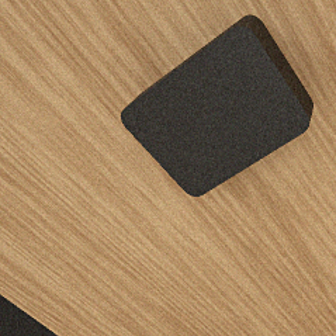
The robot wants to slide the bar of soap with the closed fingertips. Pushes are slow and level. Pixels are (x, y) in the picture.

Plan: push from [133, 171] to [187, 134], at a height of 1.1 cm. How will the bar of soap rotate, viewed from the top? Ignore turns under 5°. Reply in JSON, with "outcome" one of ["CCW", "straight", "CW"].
{"outcome": "straight"}
